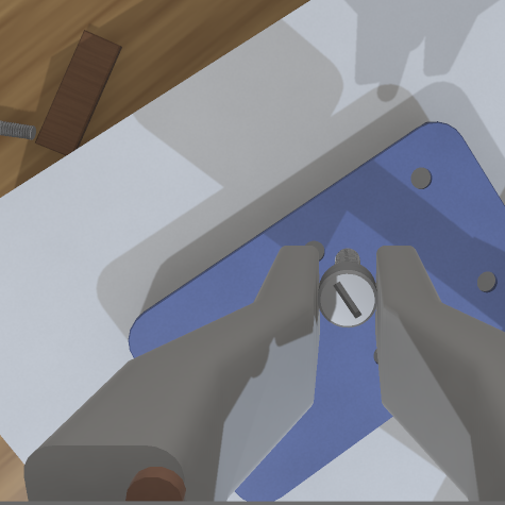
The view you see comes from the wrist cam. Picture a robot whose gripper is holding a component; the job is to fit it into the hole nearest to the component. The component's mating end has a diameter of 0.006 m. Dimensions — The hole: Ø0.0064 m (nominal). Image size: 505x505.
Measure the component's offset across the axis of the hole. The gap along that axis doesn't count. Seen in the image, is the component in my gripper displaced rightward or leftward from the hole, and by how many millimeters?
Rightward, 5.0 mm

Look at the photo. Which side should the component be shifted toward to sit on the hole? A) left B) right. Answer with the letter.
A

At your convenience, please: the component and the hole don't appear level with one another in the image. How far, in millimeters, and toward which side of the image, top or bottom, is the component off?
Toward the top, 4.5 mm

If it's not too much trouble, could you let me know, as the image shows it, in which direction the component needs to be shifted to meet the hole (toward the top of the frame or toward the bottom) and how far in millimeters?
Toward the bottom of the frame, 4.5 mm

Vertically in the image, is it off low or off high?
High

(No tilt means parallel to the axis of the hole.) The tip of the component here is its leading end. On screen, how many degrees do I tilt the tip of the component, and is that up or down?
4°, down

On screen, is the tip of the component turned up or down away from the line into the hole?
up

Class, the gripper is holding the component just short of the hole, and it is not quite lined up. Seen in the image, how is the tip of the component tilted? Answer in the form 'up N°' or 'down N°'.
up 4°

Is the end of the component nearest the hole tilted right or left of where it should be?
right
